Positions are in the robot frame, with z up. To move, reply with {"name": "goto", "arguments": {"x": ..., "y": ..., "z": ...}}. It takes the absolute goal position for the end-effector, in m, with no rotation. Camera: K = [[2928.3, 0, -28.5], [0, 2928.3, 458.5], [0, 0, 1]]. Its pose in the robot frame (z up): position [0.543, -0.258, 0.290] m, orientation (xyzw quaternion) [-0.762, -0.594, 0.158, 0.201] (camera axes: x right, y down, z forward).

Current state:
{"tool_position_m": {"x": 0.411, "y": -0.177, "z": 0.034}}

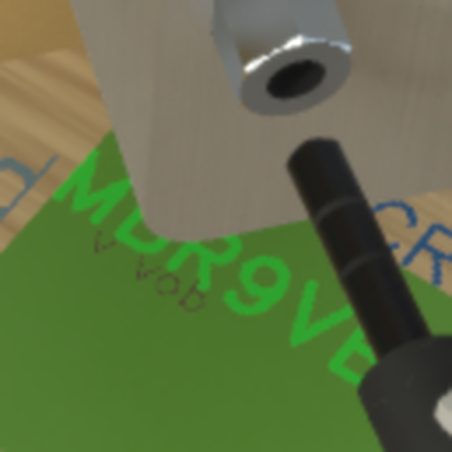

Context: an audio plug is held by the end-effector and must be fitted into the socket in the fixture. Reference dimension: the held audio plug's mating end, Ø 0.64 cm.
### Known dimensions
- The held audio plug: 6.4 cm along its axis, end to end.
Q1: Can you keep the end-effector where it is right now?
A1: {"name": "goto", "arguments": {"x": 0.411, "y": -0.177, "z": 0.034}}
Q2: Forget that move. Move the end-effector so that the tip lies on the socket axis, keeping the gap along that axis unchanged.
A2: {"name": "goto", "arguments": {"x": 0.411, "y": -0.176, "z": 0.034}}
